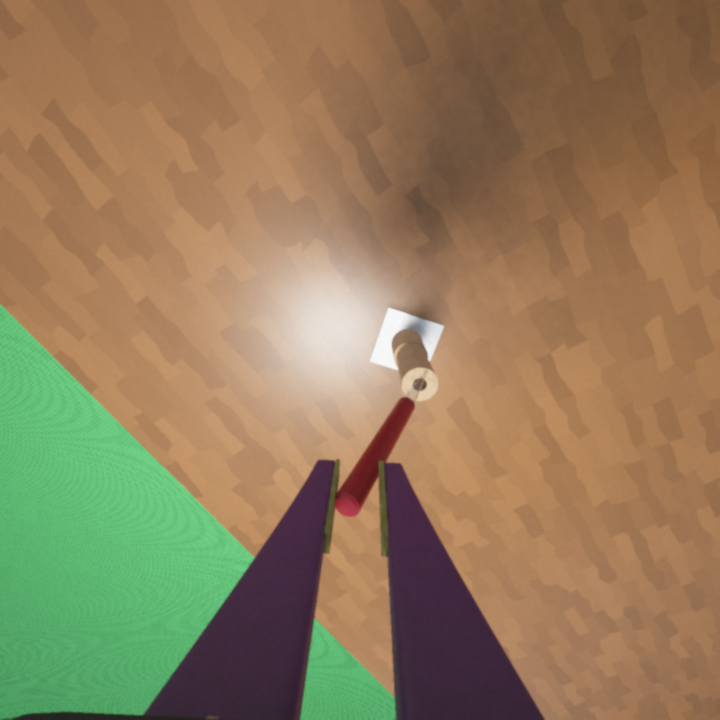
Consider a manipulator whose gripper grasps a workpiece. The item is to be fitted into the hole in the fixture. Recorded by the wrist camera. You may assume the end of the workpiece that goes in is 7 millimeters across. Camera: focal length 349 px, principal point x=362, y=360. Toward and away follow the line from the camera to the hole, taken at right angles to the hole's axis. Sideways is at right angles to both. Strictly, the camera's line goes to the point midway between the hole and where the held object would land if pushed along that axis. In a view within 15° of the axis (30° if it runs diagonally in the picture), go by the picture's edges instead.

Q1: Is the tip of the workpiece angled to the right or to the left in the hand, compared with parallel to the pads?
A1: Right
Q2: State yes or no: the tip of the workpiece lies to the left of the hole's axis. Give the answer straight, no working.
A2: No
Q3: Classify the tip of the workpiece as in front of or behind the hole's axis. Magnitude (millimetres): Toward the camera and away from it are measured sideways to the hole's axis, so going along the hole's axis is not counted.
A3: 8 mm in front
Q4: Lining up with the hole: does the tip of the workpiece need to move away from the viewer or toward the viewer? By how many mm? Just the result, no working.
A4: 8 mm away
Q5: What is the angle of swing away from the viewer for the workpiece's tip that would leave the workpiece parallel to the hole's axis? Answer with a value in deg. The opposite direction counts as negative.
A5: -8
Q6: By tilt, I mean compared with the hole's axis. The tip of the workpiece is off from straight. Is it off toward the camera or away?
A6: away
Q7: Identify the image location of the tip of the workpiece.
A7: x=426, y=371
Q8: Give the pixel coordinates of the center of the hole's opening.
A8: x=419, y=384
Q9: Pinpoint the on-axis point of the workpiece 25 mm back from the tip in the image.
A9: x=417, y=386
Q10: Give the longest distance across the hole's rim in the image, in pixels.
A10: 15
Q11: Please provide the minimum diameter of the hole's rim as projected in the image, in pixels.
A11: 13
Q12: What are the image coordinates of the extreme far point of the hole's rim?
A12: x=422, y=390
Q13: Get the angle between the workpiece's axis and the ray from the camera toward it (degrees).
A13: 23
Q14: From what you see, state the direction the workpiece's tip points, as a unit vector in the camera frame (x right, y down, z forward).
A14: [0.36, -0.31, 0.88]
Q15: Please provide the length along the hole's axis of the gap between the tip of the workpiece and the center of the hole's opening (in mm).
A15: 1
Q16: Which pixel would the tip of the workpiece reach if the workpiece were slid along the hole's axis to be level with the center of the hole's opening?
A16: x=426, y=370
